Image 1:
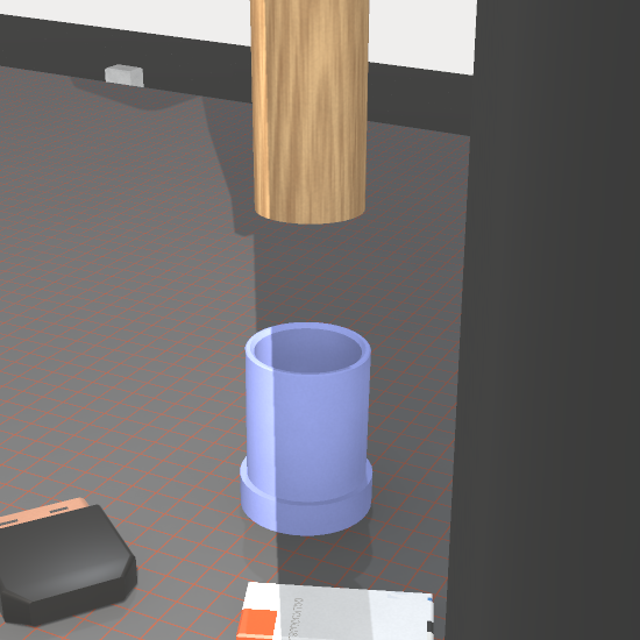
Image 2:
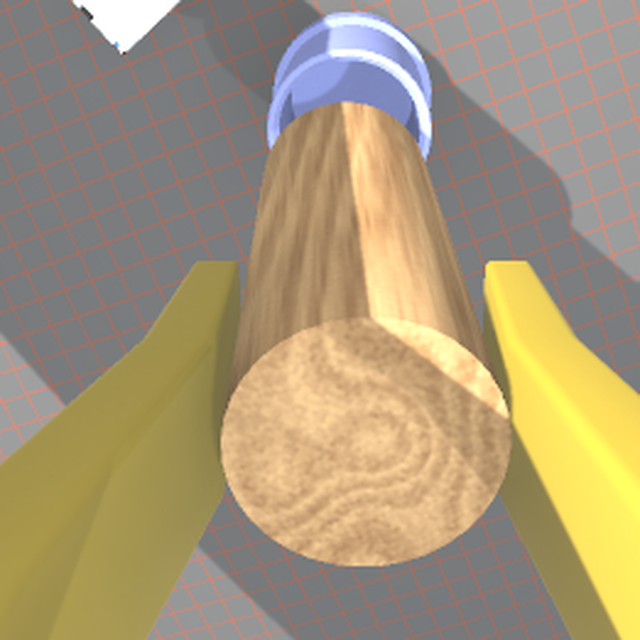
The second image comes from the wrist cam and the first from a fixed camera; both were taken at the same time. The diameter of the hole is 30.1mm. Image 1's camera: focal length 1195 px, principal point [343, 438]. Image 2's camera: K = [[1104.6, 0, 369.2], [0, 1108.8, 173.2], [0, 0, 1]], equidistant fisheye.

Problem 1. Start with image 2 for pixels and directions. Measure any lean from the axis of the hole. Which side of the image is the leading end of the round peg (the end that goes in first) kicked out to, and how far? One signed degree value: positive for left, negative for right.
2.5°

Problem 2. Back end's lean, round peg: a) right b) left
a

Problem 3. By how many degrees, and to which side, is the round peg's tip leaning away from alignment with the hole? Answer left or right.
2.5 degrees, left
